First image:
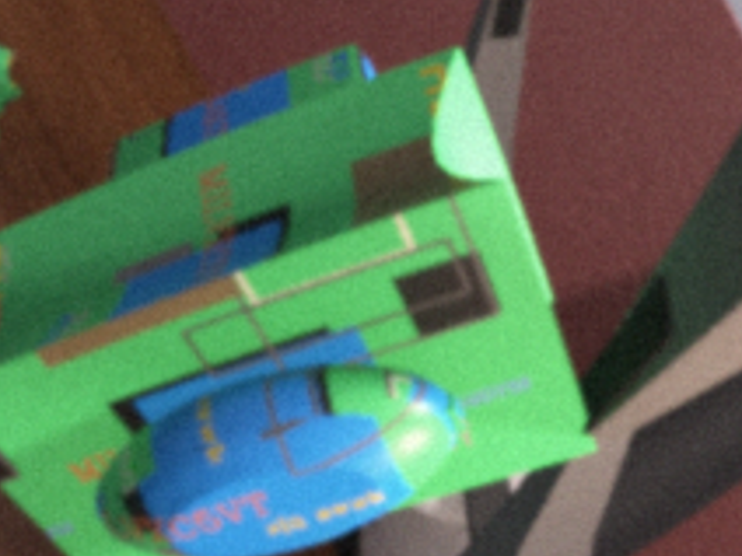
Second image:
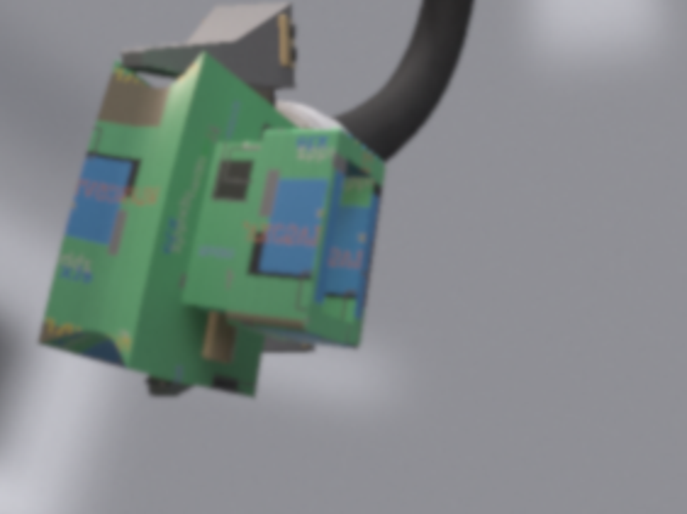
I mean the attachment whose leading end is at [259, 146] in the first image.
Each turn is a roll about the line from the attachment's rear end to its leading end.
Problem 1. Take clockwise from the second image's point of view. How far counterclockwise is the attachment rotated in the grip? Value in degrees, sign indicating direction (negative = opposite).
-25.1
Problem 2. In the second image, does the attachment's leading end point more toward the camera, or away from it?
Toward
